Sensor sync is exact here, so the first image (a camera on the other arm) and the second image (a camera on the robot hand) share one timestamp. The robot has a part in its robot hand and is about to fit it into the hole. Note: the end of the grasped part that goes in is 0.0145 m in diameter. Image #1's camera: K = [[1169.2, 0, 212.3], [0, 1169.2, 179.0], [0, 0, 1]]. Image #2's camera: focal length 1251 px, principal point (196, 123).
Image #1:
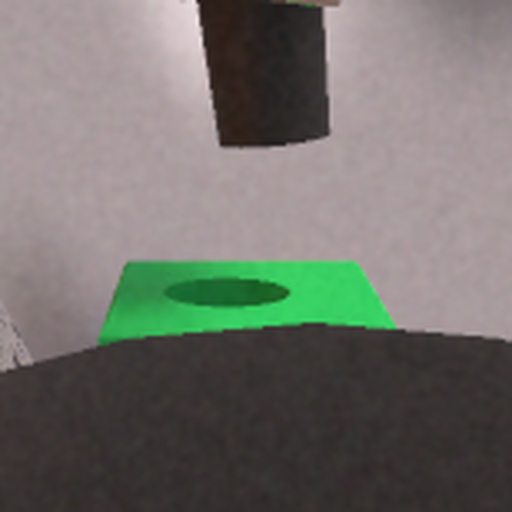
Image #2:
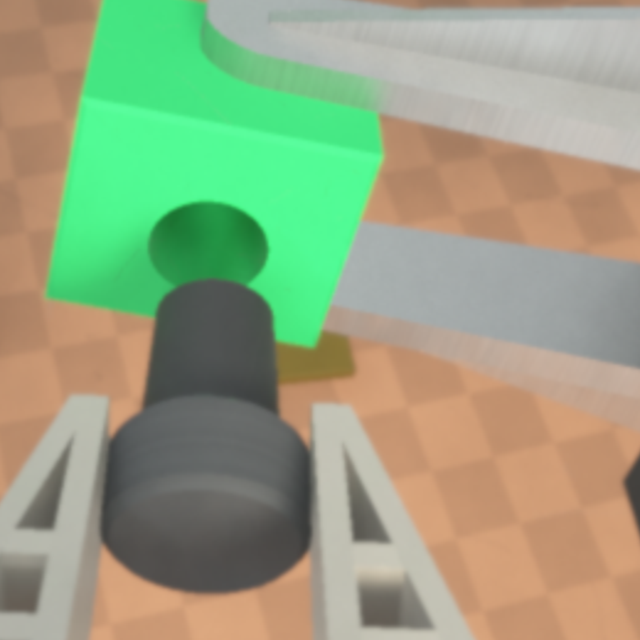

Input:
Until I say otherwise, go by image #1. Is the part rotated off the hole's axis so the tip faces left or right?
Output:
right

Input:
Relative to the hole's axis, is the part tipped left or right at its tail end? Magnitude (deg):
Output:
left, 6°

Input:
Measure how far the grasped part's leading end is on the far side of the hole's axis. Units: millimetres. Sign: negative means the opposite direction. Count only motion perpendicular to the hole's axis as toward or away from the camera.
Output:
0.0

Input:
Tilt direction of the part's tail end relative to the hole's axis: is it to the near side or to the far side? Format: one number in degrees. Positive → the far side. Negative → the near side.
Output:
-1
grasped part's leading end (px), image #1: (274, 139)
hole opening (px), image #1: (227, 291)
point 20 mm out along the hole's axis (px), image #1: (227, 127)
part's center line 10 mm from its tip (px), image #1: (265, 55)
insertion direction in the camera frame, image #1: [0.00, 0.99, 0.14]
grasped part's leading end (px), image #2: (214, 319)
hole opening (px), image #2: (208, 249)
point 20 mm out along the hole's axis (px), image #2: (201, 362)
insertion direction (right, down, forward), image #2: [0.04, -0.56, 0.83]
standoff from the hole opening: 18.7 mm
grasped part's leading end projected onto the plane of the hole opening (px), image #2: (219, 215)
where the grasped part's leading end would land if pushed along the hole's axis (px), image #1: (273, 292)

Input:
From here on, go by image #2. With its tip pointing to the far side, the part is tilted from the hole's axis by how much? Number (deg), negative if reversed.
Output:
-7

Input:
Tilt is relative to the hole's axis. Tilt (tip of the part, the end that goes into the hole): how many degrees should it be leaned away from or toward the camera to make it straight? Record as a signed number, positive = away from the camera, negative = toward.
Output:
7°
